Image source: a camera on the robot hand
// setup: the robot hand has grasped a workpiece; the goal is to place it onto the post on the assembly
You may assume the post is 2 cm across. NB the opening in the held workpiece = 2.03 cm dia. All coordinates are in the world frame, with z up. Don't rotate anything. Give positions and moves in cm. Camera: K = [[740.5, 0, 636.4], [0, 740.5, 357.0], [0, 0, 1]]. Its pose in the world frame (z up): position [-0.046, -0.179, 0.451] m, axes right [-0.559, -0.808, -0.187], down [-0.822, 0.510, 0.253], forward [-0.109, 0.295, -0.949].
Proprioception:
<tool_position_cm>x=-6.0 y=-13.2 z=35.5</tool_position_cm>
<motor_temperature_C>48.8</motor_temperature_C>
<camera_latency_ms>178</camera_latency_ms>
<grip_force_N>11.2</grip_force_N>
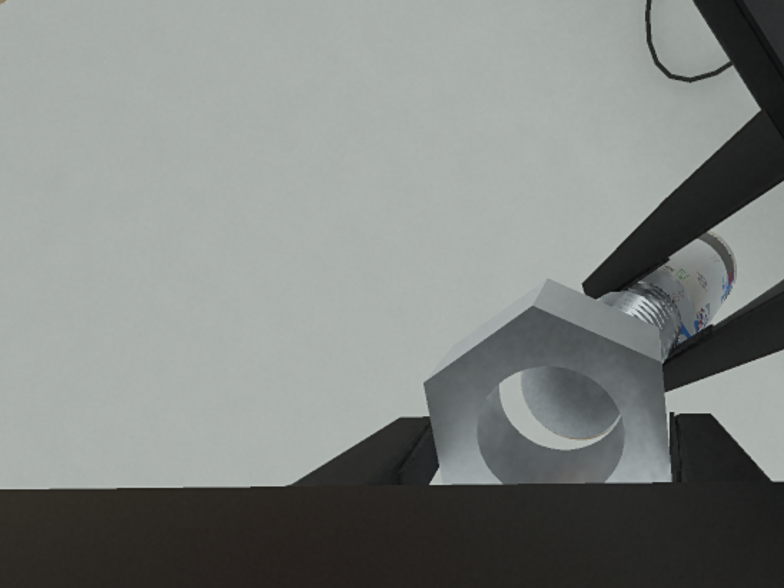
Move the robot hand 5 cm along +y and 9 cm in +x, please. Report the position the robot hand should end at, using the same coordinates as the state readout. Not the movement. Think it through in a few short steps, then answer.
Now at x=-6.0 y=-13.2 z=35.5
Move by x=9.0 y=5.0 z=0.0
x: -6.0 + 9.0 = 3.0
y: -13.2 + 5.0 = -8.2
z: 35.5 + 0.0 = 35.5
=> x=3.0 y=-8.2 z=35.5
